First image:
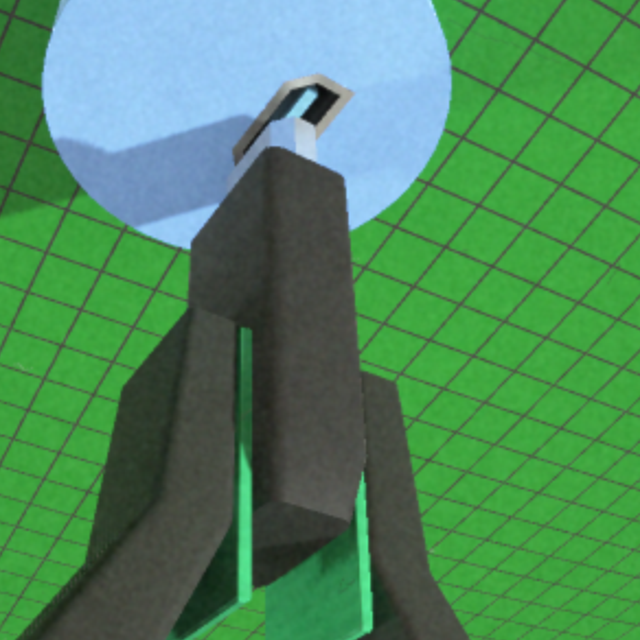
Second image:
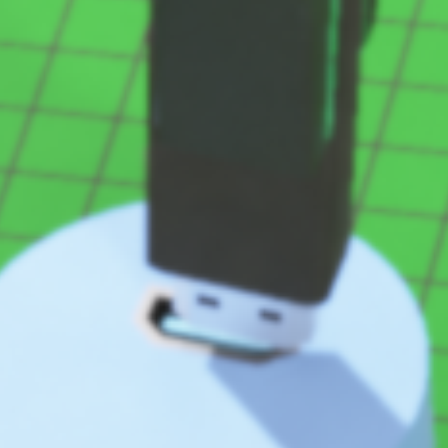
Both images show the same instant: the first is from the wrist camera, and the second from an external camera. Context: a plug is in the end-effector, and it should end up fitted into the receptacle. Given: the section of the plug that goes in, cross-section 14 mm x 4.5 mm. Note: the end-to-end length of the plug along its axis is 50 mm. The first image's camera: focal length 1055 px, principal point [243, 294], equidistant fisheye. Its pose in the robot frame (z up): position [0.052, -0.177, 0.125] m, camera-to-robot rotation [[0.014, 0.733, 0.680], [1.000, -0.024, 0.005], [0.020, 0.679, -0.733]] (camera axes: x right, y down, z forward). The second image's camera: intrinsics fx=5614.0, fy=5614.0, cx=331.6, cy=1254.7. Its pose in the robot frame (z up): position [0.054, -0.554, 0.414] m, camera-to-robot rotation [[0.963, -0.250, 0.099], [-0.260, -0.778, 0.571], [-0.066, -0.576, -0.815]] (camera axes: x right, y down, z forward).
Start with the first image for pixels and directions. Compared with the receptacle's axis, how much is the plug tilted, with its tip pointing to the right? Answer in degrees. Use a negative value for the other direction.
2

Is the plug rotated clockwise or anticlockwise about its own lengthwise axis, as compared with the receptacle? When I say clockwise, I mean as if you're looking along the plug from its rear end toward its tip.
Anticlockwise

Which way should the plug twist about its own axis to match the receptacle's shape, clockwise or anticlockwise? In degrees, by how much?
3° clockwise

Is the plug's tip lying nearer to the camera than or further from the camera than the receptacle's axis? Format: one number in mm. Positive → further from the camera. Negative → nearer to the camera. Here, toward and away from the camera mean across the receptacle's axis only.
2

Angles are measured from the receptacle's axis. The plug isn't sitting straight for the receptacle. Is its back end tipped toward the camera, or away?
Away

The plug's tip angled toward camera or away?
toward
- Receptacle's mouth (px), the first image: [285, 130]
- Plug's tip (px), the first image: [265, 156]
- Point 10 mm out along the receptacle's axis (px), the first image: [290, 182]
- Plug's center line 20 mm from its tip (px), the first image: [266, 285]
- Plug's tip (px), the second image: [244, 324]
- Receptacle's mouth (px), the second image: [218, 327]
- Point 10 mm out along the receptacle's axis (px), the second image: [210, 253]
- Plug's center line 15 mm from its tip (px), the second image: [248, 210]
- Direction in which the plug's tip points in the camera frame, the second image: [-0.04, 0.57, 0.82]
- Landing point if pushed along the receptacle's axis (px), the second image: [246, 339]
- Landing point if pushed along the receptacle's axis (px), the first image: [264, 146]

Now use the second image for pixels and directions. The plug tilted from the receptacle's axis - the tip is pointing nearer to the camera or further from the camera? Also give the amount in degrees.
1° further
